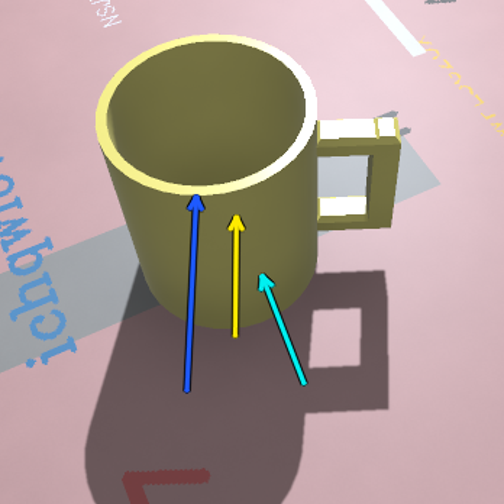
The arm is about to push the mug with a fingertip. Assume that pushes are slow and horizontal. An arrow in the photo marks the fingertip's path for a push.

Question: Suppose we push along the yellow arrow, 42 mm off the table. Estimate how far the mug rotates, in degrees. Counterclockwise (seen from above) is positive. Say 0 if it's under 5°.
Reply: 0
